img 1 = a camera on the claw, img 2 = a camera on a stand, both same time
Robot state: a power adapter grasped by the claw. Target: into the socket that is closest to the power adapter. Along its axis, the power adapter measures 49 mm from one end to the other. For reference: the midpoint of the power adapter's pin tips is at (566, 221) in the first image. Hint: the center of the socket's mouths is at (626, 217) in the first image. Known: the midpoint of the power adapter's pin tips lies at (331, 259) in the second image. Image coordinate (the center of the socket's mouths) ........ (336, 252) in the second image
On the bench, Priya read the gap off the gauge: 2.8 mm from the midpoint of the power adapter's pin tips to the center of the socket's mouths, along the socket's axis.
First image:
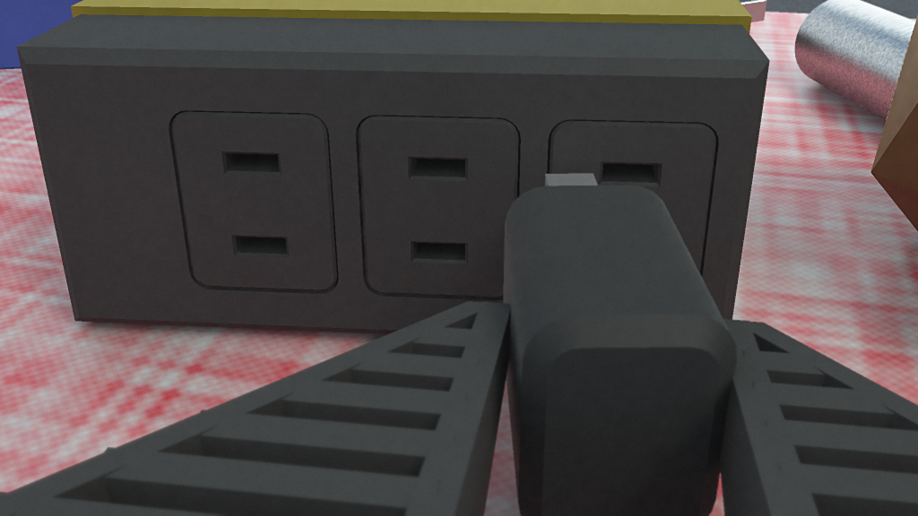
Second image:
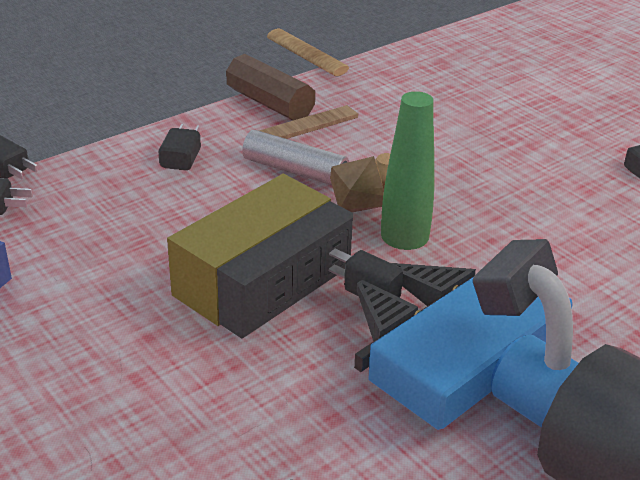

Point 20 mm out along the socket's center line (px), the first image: (638, 286)
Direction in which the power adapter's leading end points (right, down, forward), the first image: [-0.01, -0.45, 0.89]
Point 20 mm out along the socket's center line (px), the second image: (360, 265)
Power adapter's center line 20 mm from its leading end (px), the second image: (357, 271)
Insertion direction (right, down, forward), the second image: [-0.74, -0.41, 0.53]
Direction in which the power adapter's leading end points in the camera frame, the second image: [-0.80, -0.37, 0.47]
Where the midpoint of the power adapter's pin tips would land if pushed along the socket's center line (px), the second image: (327, 257)
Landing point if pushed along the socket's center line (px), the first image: (566, 213)

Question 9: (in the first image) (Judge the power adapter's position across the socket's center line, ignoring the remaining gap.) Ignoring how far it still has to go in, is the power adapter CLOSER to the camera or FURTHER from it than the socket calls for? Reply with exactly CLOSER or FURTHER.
CLOSER

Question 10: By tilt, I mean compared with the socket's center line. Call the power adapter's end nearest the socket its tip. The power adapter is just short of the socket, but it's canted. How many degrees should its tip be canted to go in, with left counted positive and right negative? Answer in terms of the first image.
-5°

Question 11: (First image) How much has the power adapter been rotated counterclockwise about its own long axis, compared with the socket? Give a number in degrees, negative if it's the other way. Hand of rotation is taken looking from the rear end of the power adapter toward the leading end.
0

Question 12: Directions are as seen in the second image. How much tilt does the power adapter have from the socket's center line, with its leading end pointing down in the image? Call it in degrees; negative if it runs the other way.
4

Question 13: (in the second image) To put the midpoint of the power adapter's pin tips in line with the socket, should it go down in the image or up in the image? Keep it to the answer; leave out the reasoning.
Up

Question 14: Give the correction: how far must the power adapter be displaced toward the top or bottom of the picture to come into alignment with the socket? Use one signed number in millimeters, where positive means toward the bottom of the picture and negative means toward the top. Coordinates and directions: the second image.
-5.6 mm
